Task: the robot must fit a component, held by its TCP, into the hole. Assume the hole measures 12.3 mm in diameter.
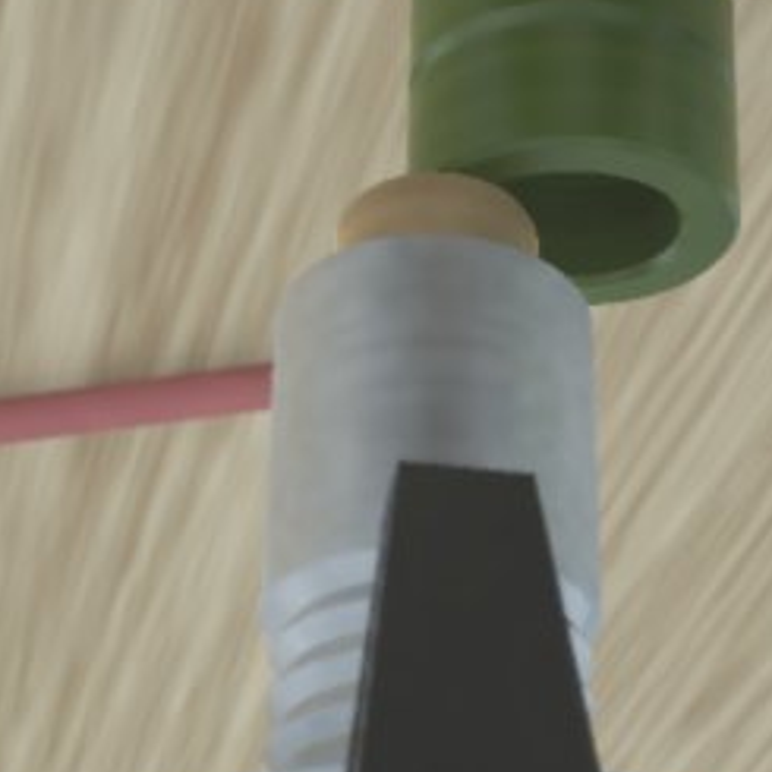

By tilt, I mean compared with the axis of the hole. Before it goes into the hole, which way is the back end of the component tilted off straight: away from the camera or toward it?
The back end is tilted 8° toward the camera.

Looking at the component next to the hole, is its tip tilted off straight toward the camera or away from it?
Its tip is tilted off away from the camera.

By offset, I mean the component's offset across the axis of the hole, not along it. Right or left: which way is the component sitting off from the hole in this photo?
left

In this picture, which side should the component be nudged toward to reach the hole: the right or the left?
It should be nudged toward the right.

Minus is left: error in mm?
-7.6 mm

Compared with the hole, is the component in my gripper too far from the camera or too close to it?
It's too close to the camera.
